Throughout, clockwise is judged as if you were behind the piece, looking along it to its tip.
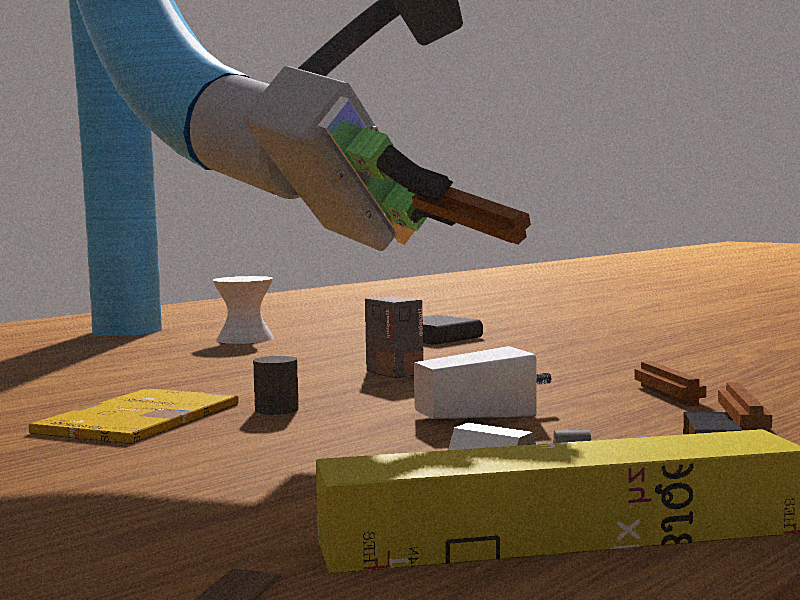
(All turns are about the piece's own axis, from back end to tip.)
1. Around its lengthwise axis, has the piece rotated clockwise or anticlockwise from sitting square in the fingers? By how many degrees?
16° anticlockwise
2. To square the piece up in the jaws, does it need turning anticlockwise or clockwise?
clockwise
